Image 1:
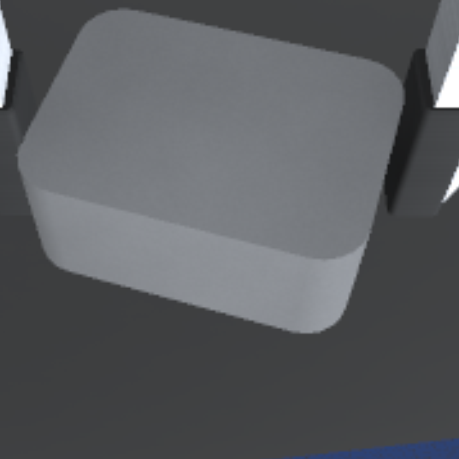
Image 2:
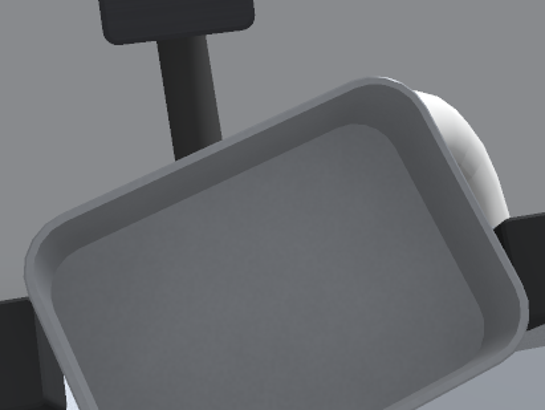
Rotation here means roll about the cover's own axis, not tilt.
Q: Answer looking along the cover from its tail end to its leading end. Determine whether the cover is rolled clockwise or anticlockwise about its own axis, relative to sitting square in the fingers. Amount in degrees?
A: 17° clockwise

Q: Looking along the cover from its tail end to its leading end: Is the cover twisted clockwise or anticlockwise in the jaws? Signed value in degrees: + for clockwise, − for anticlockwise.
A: 17

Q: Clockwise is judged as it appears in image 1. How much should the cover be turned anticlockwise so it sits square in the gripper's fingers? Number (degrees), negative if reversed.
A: 17
